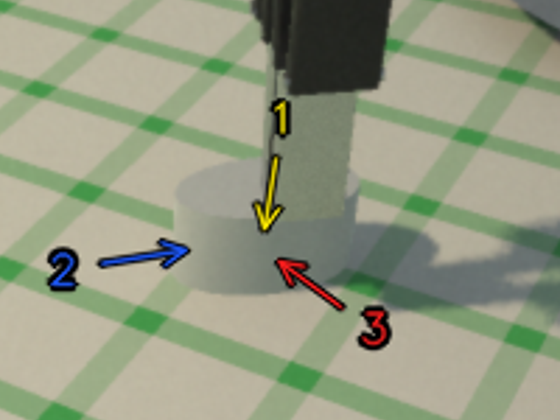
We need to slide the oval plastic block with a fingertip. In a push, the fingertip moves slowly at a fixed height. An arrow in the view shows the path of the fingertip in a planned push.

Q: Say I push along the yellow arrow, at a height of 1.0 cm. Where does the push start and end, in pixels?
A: From [276, 157] to [264, 228]

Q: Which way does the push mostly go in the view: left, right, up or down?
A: down

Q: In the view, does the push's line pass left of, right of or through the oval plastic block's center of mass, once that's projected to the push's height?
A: Through it

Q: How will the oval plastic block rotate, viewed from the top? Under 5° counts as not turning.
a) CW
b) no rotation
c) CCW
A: b
